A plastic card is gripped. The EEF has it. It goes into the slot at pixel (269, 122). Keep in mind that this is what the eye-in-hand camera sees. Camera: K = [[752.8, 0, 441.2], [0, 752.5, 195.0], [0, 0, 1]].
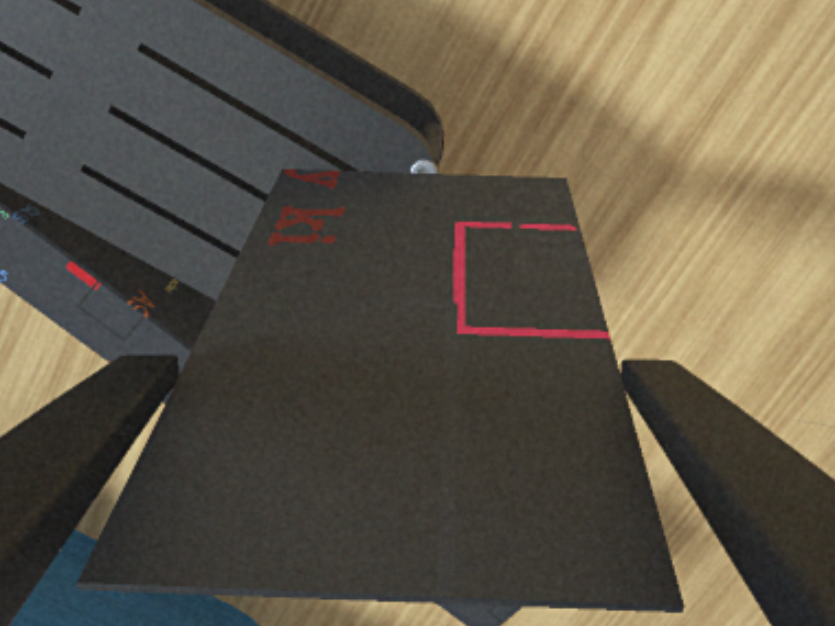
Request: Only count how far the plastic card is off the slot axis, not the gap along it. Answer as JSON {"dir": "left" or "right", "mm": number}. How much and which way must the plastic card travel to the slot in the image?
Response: {"dir": "left", "mm": 29.5}

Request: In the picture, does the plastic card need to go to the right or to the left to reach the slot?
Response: It needs to go to the left.

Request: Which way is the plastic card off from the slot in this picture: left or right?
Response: right

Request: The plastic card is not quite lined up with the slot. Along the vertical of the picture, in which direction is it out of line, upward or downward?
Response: Downward

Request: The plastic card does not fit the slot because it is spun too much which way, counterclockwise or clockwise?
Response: counterclockwise

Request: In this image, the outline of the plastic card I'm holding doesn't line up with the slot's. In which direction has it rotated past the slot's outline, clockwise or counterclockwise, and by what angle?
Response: Counterclockwise, 30°.

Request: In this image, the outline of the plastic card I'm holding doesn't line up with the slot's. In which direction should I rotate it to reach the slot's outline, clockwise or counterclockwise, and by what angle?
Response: Clockwise, 30°.

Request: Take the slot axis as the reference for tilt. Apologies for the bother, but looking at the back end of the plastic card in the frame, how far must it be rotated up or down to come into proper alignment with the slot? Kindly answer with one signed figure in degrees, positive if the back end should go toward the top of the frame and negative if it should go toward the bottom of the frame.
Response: +10°

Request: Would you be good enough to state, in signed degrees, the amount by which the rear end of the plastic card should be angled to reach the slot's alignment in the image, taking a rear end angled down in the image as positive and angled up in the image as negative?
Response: -10°
